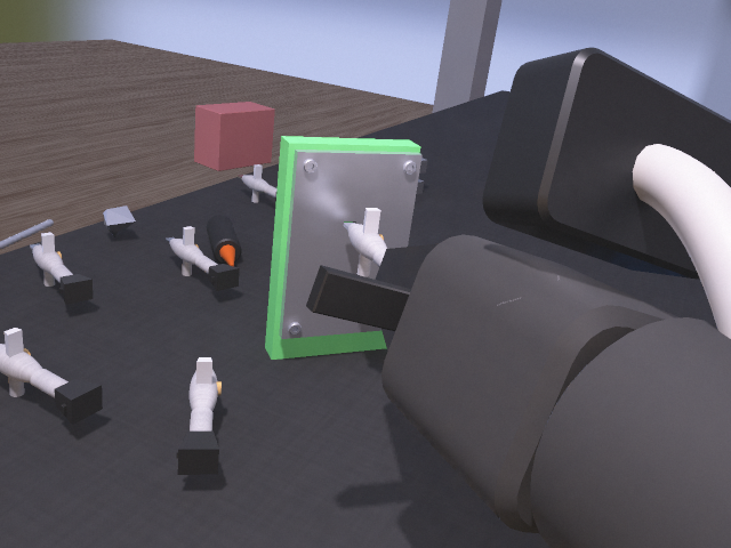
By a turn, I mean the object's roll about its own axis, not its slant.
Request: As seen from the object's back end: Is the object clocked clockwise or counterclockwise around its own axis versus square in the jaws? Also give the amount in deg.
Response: Counterclockwise, 17°
